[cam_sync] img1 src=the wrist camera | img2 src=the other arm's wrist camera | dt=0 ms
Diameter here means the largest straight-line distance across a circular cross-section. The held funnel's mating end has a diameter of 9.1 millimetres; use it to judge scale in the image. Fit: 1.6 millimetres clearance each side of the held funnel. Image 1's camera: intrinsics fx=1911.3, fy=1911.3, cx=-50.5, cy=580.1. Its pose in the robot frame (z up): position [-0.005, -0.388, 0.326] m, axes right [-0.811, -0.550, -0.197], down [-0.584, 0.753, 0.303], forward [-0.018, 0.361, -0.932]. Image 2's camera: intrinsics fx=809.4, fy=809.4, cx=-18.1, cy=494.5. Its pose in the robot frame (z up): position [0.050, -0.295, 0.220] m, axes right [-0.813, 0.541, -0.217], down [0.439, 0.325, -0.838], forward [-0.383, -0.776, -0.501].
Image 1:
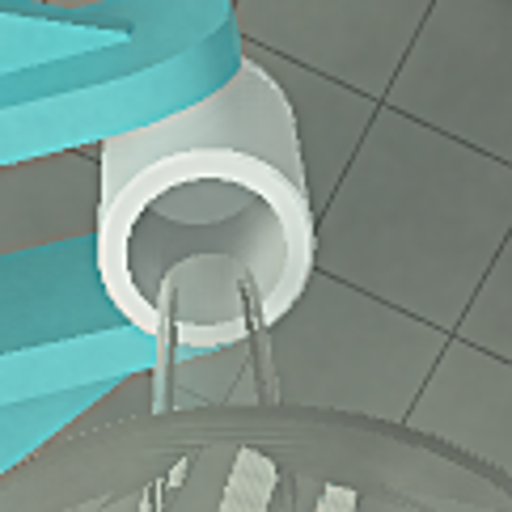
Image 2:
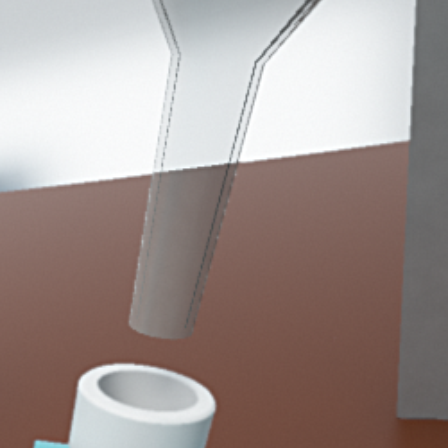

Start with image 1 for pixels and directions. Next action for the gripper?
It's lined up and straight, so slide it straight in.
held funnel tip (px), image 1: x=209, y=298
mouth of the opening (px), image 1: x=206, y=253
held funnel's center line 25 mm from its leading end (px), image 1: x=221, y=475
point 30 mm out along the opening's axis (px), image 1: x=219, y=452
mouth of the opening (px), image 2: x=147, y=390
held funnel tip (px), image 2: x=160, y=327
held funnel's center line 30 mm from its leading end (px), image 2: x=223, y=30
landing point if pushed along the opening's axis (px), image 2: x=147, y=390
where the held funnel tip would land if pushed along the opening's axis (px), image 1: x=206, y=253
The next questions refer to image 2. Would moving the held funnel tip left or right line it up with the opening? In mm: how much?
0.0 mm
